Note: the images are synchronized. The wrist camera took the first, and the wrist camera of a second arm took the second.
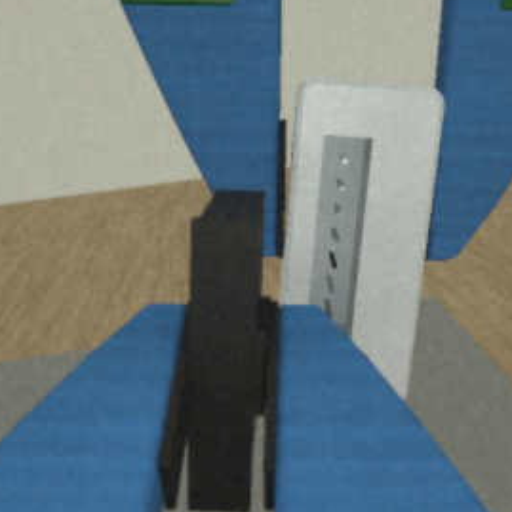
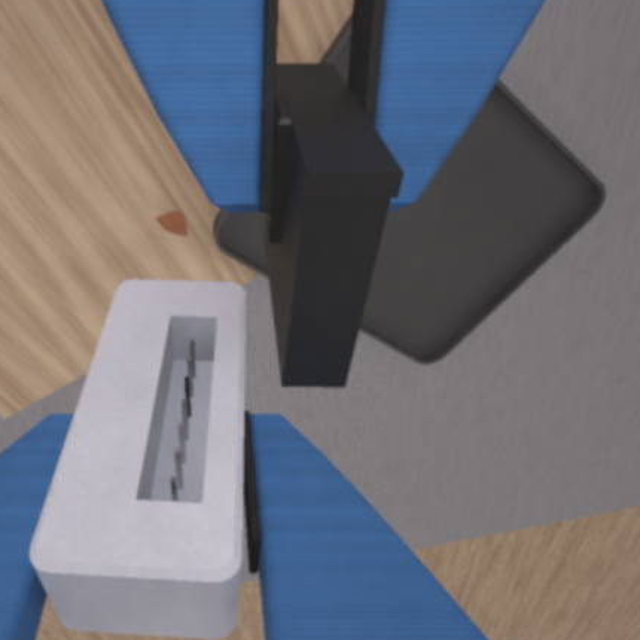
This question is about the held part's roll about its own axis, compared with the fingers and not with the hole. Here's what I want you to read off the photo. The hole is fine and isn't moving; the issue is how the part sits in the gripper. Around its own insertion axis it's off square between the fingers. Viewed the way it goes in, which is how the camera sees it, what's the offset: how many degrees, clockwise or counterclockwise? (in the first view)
2 degrees clockwise
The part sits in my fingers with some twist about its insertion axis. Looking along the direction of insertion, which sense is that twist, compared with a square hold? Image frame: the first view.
Clockwise
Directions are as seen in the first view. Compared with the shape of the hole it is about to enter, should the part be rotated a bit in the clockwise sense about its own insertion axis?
Yes
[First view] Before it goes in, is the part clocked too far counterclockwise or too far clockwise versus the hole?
counterclockwise
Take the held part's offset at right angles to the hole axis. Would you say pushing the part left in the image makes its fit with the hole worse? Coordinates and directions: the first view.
Yes
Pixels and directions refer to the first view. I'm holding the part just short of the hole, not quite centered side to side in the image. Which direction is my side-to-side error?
Leftward.
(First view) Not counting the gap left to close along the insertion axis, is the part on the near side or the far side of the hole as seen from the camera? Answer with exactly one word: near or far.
far
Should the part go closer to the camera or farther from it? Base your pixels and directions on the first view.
Closer
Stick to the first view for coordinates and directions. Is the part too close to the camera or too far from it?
Too far
